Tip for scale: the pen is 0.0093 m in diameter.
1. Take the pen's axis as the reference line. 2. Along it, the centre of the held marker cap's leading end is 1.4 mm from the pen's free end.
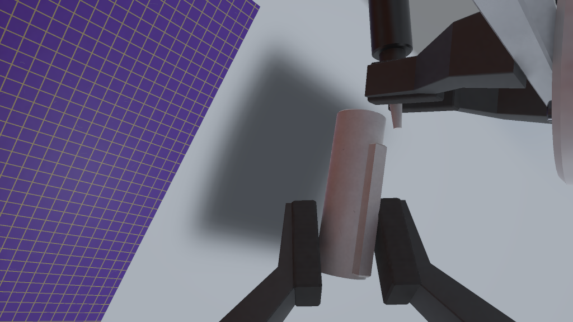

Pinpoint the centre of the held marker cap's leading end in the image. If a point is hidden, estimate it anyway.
(361, 116)

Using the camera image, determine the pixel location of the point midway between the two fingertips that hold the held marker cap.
(343, 212)

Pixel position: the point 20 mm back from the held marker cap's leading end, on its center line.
(351, 184)

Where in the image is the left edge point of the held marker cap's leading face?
(337, 114)

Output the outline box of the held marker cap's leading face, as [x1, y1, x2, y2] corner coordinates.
[337, 108, 386, 123]

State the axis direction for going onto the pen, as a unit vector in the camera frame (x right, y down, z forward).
[-0.03, -0.99, 0.15]

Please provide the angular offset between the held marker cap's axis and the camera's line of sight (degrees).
73

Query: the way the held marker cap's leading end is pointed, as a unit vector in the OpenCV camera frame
[0.16, -0.98, 0.15]

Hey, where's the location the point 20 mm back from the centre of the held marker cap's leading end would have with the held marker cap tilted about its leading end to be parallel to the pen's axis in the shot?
(365, 185)

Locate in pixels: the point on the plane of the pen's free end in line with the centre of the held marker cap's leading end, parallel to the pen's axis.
(361, 111)

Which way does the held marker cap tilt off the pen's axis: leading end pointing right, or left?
Right

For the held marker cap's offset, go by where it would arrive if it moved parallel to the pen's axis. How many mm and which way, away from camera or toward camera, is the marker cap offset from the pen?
26.2 mm toward the camera.

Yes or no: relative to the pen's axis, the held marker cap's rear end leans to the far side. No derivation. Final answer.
No

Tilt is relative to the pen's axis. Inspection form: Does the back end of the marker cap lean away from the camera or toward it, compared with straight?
The back end leans 3° toward the camera.

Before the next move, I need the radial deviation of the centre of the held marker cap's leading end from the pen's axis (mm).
28.3
